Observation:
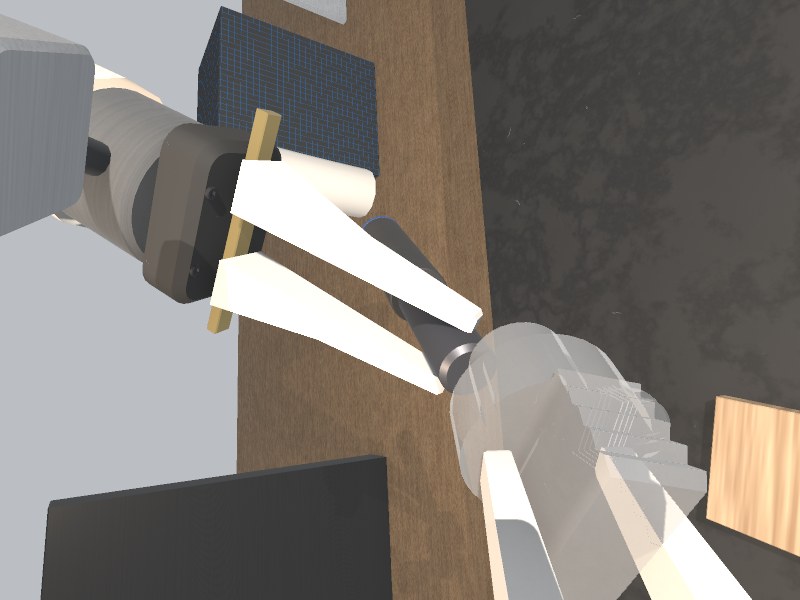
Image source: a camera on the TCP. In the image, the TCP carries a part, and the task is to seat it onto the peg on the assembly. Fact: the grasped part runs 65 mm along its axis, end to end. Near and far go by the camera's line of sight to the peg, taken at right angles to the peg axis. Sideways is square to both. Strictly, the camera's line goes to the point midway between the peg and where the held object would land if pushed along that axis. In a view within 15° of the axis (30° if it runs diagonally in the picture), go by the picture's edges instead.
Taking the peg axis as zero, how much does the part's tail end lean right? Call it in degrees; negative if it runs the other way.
-12
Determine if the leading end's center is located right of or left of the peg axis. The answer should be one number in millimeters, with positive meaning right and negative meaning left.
14
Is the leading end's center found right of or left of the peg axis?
Right
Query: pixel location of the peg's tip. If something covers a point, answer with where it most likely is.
[470, 372]
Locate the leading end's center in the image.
[516, 362]
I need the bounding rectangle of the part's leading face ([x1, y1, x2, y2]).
[468, 321, 564, 398]
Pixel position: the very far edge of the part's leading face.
[537, 392]
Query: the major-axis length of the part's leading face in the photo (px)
98 px
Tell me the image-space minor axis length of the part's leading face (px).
75 px
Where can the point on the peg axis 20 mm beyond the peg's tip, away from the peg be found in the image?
[494, 408]
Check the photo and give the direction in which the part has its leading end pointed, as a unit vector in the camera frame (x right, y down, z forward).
[-0.04, -0.49, 0.87]
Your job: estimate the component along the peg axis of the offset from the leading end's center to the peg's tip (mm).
11 mm
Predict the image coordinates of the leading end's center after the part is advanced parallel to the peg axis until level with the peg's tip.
[502, 345]
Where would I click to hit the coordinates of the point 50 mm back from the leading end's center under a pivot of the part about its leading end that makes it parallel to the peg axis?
[615, 479]
